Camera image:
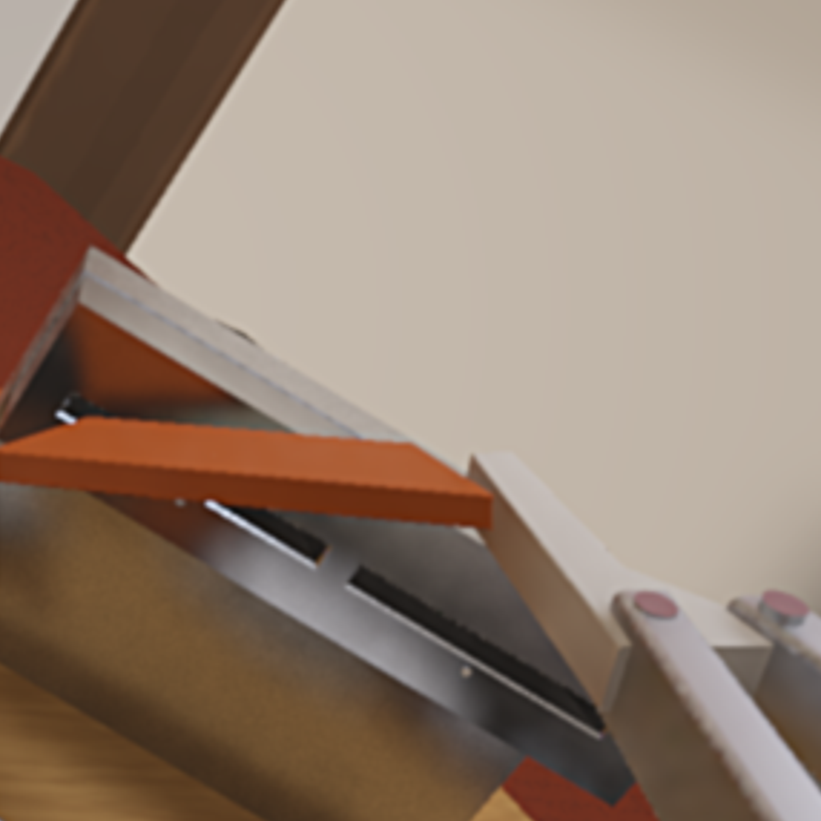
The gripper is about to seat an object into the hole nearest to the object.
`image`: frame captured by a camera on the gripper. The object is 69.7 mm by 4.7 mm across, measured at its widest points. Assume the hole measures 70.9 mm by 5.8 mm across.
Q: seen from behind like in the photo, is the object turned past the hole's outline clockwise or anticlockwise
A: anticlockwise
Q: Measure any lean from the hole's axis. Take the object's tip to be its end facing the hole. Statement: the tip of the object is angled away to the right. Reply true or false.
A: true
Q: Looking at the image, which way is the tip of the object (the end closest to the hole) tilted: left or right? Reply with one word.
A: right
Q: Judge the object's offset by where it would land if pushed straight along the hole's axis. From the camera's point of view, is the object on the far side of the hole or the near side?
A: The near side
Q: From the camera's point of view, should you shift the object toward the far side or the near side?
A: The far side
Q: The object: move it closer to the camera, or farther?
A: Farther
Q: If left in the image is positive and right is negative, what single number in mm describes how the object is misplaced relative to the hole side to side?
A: -12.7 mm
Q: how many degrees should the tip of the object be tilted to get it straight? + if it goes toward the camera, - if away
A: +16°
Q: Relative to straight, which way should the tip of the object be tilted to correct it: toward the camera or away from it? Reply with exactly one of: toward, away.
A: toward
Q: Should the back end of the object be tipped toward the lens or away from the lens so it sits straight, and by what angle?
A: Away from the lens, 16°
